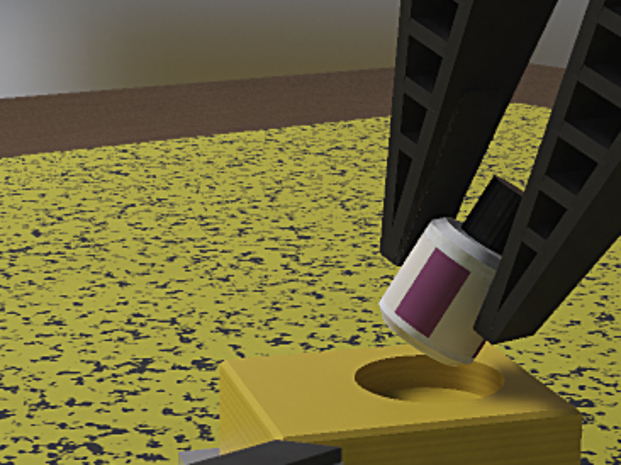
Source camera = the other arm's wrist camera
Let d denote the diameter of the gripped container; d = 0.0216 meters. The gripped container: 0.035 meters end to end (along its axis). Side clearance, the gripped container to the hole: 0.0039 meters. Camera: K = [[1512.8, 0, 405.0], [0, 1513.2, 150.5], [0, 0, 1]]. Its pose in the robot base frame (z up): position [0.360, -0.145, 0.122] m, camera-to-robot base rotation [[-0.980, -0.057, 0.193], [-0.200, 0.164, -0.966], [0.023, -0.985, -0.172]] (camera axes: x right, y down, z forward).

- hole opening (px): [429, 377]
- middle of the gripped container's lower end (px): [420, 340]
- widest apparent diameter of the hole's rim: 150 px
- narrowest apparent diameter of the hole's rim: 48 px
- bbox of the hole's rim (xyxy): [354, 355, 504, 402]
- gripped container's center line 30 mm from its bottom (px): [503, 211]
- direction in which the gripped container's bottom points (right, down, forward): [-0.53, 0.84, 0.11]
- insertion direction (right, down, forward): [-0.02, 0.98, 0.17]
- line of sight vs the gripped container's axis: 78°
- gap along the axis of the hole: 7 mm
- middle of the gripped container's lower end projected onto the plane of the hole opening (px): [419, 375]
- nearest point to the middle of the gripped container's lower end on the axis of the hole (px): [430, 342]

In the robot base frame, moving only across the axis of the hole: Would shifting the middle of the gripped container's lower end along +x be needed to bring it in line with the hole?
no

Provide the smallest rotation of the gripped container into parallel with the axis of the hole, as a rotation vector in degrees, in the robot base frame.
[-8, 30, 0]

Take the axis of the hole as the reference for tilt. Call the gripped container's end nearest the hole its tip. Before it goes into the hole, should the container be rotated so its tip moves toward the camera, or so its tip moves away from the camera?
It should be rotated so its tip moves away from the camera.

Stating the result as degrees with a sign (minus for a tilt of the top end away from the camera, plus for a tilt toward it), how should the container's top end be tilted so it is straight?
+3°

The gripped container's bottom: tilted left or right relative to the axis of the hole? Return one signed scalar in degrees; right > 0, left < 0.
-31

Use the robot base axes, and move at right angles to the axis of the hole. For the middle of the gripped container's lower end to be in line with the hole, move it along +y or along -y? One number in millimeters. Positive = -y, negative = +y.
-1

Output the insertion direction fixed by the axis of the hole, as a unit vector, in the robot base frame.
[0.00, 0.00, -1.00]

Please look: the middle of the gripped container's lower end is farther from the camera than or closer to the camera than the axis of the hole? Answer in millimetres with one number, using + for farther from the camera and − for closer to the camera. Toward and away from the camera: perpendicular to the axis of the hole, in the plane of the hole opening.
1
